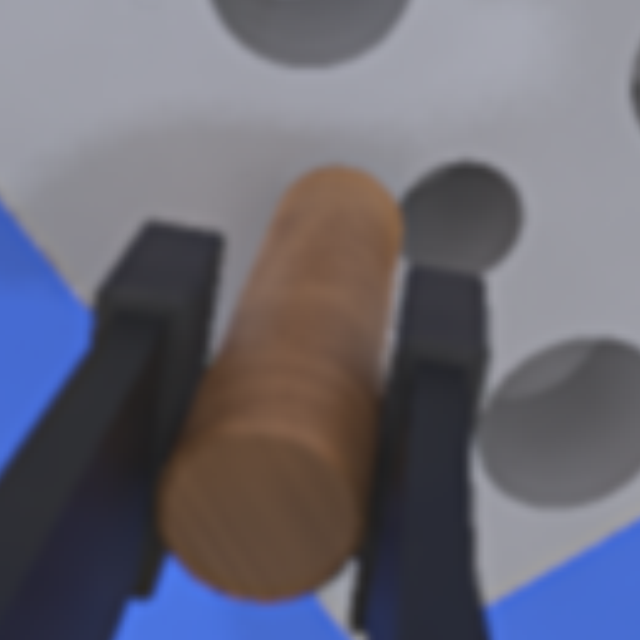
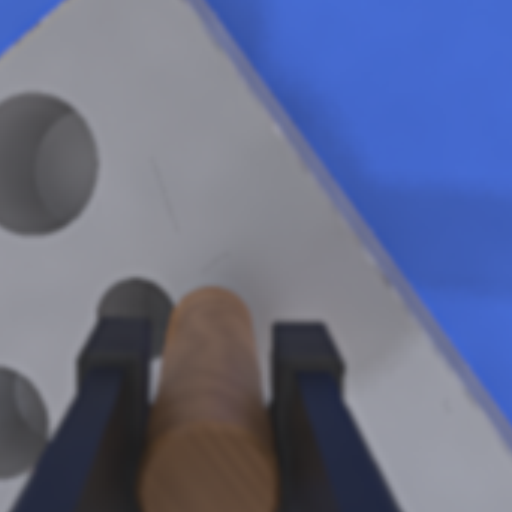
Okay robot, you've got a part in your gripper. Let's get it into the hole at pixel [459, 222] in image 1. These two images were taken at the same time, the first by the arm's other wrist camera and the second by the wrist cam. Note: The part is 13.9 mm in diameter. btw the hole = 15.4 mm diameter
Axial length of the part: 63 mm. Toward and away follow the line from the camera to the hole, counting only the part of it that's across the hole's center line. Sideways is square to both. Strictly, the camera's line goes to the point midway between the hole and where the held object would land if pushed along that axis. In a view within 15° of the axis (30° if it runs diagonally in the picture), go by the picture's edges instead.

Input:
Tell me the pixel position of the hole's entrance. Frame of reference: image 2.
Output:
(136, 320)
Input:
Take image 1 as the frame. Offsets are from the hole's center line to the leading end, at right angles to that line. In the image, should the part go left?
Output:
No
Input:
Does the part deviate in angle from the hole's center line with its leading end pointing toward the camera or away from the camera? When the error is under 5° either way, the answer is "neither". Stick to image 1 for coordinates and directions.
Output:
away
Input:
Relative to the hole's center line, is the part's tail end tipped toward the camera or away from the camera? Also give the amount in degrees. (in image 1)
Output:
toward, 13°
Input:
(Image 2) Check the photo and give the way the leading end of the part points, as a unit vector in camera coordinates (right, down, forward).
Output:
[0.01, -0.15, 0.99]
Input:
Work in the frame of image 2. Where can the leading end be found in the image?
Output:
(211, 325)
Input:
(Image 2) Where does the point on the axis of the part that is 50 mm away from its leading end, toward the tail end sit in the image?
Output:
(209, 439)
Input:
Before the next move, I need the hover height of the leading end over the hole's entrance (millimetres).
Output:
1.9 mm
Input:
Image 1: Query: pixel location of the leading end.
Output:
(339, 225)
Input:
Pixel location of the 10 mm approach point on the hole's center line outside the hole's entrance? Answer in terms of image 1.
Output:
(481, 263)
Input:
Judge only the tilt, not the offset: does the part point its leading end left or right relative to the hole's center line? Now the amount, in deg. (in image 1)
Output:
right, 10°
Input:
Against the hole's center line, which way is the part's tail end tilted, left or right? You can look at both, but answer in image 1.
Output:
left
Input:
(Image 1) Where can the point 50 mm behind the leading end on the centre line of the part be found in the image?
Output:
(284, 431)
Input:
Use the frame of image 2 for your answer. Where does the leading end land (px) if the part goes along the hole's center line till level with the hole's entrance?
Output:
(214, 324)
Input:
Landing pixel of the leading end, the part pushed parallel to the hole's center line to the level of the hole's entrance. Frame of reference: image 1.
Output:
(336, 217)
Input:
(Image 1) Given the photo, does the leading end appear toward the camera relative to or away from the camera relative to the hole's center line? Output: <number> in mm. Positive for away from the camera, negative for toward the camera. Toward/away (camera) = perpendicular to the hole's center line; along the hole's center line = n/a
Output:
-7.3
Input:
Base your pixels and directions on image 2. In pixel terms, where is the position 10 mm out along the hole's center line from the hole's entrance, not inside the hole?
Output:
(114, 329)
